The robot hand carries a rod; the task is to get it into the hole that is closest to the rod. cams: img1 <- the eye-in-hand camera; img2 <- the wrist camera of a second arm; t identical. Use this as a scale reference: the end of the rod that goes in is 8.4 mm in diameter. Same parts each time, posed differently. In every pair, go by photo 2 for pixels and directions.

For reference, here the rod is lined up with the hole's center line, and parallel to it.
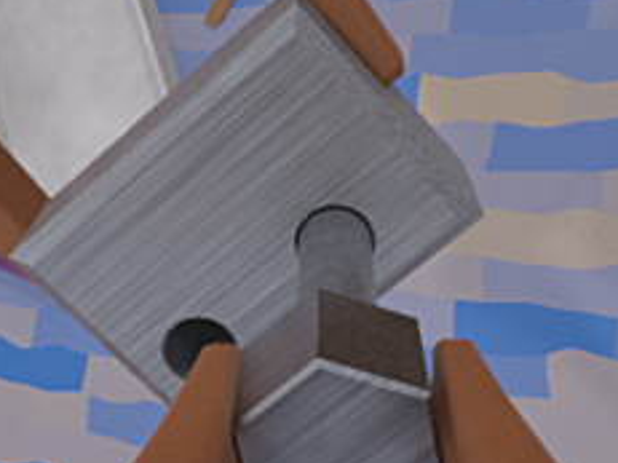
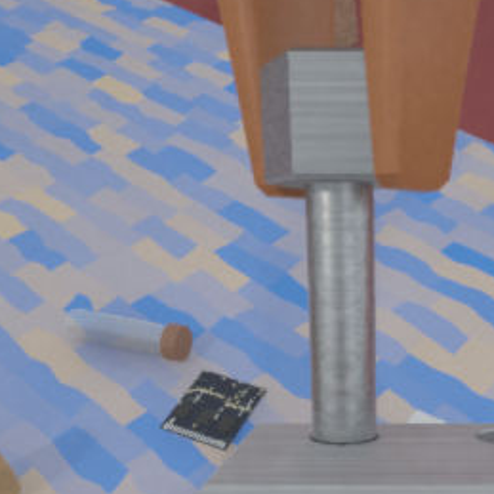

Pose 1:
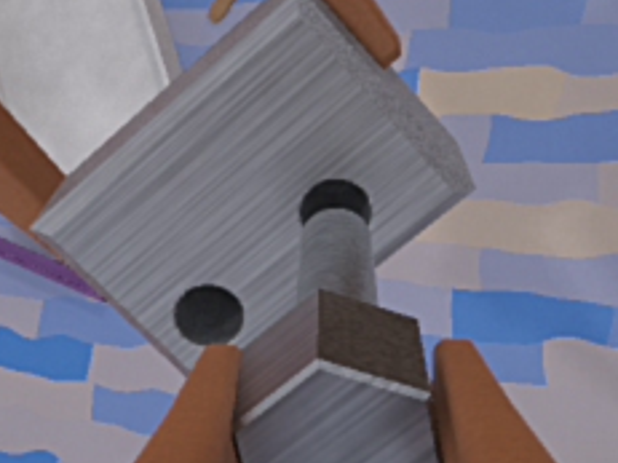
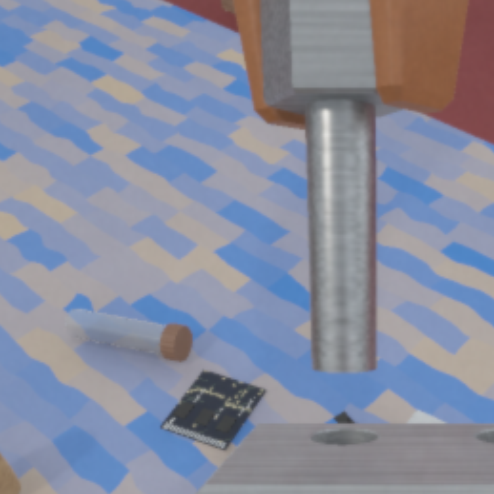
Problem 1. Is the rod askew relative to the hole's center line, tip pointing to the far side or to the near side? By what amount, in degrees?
0.0 deg

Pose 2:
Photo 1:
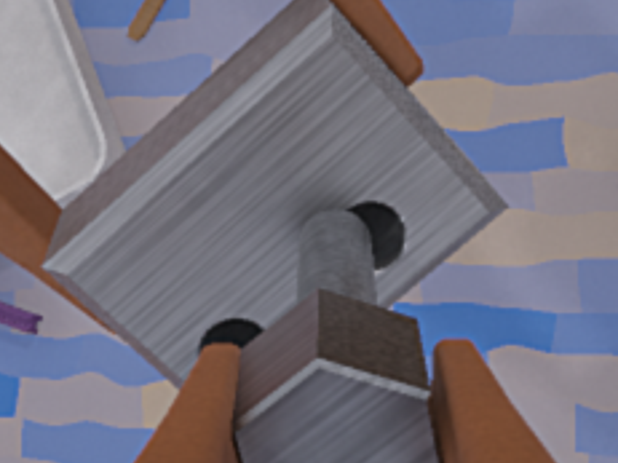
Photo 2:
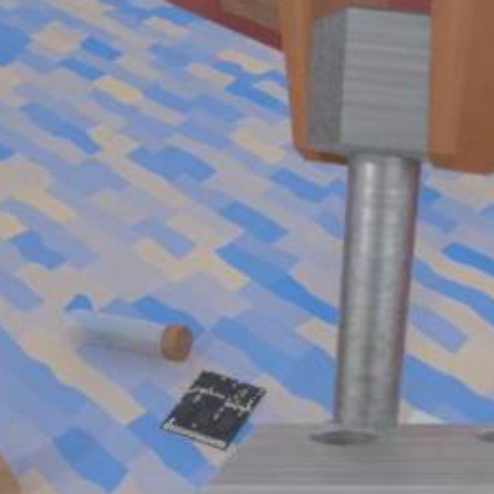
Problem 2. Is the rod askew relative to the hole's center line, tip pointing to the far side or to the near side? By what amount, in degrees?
4.0 deg to the far side
